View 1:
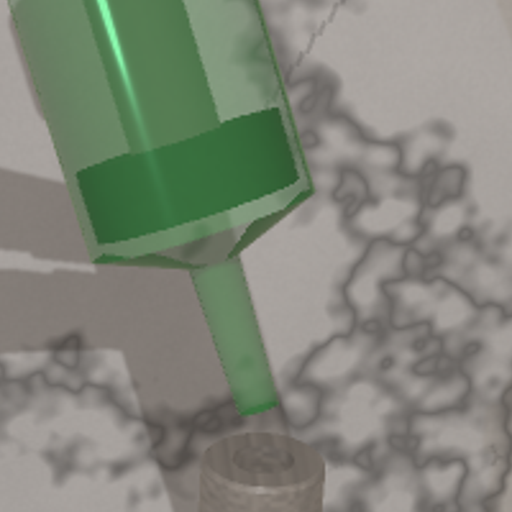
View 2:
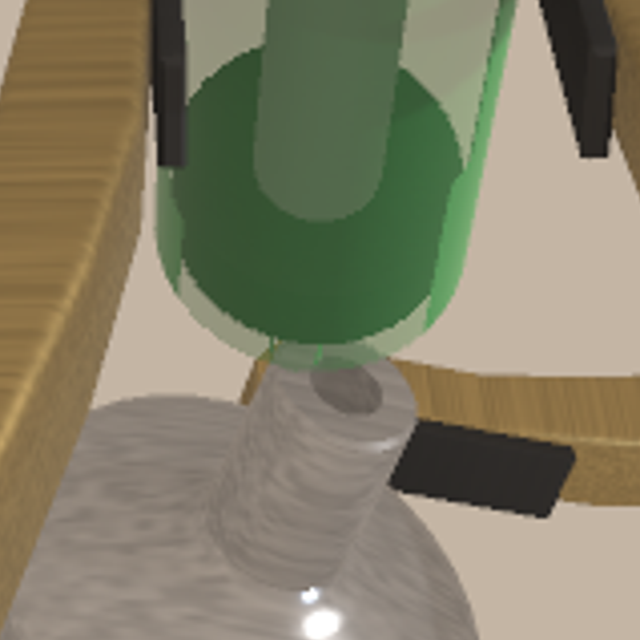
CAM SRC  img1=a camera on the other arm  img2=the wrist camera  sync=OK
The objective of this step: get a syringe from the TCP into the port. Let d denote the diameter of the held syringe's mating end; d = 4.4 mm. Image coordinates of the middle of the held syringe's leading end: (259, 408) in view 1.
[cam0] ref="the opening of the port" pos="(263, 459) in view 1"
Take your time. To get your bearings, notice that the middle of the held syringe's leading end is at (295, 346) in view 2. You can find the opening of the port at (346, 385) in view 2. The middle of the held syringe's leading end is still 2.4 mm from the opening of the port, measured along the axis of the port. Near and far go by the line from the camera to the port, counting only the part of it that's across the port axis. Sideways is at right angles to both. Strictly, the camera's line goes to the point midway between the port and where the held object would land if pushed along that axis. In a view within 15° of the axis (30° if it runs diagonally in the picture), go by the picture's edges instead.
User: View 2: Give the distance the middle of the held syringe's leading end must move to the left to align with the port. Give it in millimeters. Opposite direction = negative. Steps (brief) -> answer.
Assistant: Tip at (295, 346), port at (346, 385)
Gap along the axis ≈ 2.4 mm
Pushed straight in, it lands at (283, 372)
Its miss has a component of 62.7 px to the left
Scale that way ≈ 15.46 px/mm
Offset = 62.7 / 15.46 = 4.1 mm
So: -4.1
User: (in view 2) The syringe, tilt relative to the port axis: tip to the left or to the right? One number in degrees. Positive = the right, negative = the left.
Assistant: +8
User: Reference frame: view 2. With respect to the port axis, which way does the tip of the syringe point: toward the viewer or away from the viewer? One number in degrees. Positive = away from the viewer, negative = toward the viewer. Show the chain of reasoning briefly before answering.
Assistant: If it were straight, the syringe would be seen about 50° from end-on
It's seen about 27° from end-on
Its rear end leans 50 - 27 = 23° toward the viewer, so its tip points away from the viewer
So: +23
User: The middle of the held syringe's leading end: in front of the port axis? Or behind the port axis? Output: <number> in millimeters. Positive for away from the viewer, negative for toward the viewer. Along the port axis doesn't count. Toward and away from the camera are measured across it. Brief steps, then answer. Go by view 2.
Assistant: View 2: tip at (295, 346), port at (346, 385)
View 1: tip at (259, 408), port at (263, 459)
Let g be the gap along the axis, d the offset away from view 2's camera, and s the offset to the right in view 2
s ≈ -4.1 mm
In view 2 it looks 0.6 mm out along the axis: 0.76 g + 0.65 d + 0.01 s = 0.6
In view 1 it looks -0.6 mm across the axis (right is positive): 0.96 d - 0.28 s = -0.6
Solving: g = 2.4 mm, d = -1.8 mm
So: -1.8
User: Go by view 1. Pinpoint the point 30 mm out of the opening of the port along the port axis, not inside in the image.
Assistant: (285, 107)
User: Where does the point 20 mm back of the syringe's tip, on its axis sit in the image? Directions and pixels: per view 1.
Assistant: (188, 180)
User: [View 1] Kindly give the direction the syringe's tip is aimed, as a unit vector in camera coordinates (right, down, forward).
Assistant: [0.31, 0.93, 0.19]
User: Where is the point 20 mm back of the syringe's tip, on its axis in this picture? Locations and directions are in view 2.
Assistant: (314, 192)
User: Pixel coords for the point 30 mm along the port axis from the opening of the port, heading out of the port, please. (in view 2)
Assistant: (514, 44)
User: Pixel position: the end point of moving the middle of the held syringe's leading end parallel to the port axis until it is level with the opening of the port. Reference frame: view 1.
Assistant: (257, 434)
